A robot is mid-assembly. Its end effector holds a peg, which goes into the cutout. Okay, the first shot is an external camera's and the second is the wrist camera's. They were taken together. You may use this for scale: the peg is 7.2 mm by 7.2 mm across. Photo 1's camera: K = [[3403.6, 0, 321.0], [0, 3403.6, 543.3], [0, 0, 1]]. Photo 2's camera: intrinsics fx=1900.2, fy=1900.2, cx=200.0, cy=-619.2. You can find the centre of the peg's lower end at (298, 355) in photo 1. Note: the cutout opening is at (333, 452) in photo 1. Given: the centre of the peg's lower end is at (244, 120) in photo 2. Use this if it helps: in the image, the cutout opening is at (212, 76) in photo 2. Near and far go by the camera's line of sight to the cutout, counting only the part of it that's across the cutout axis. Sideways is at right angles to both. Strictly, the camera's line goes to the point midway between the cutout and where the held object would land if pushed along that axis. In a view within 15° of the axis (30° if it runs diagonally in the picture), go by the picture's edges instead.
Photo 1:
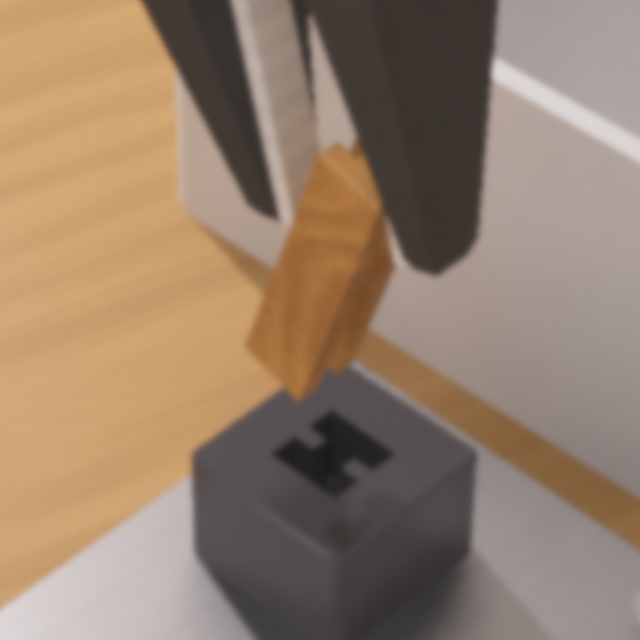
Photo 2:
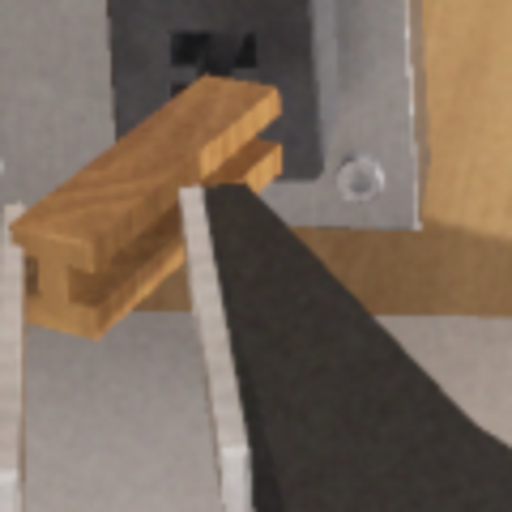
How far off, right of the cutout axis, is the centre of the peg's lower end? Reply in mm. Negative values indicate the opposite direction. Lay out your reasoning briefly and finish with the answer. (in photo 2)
Tip at (244, 120), cutout at (212, 76)
Gap along the axis ≈ 9.3 mm
Pushed straight in, it lands at (261, 77)
Its miss has a component of 45.1 px right
Scale that way ≈ 11.04 px/mm
Offset = 45.1 / 11.04 = 4.1 mm
So: 4.1

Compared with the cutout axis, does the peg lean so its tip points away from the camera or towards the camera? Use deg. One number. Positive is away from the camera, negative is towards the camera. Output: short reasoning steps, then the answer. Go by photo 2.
Tip at (244, 120)
30 mm back along its center line: (52, 281)
If it were straight, that would be at (174, 301)
The difference has a component of 49.8 px away from the camera
At about 13.01 px/mm, that's 49.8 / 13.01 = 3.8 mm
Its back end leans asin(3.8 / 30) = 7° that way, so its tip points towards the camera
So: -7

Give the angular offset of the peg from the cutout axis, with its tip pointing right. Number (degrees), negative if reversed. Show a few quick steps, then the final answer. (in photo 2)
Tip at (244, 120)
30 mm back along its center line: (52, 281)
If it were straight, that would be at (174, 301)
The difference has a component of 120.4 px left
At about 14.02 px/mm, that's 120.4 / 14.02 = 8.6 mm
Its back end leans asin(8.6 / 30) = 17° that way, so its tip points right
So: 17

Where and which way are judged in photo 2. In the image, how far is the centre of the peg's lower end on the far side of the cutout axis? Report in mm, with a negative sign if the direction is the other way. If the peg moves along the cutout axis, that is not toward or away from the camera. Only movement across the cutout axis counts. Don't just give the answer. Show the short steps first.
Photo 2: tip at (244, 120), cutout at (212, 76)
Photo 1: tip at (298, 355), cutout at (333, 452)
Let g be the gap along the axis, d the offset away from photo 2's camera, and s the offset to the right in photo 2
s ≈ 4.1 mm
In photo 2 it looks 2.1 mm out along the axis: 0.42 g + 0.91 d - 0.02 s = 2.1
In photo 1 it looks 8.7 mm out along the axis: 0.71 g + 0.26 d + 0.66 s = 8.7
Solving: g = 9.1 mm, d = -1.8 mm
So: -1.8

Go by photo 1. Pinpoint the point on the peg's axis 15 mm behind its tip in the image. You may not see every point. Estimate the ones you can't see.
(336, 263)

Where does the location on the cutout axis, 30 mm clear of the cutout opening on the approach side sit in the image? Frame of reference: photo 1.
(337, 204)

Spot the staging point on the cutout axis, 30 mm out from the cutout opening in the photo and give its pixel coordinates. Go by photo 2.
(140, 235)

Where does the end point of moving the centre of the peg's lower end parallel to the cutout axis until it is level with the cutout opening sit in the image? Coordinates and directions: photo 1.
(298, 428)

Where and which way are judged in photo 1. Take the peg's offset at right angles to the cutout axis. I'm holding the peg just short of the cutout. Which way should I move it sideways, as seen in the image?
Right.
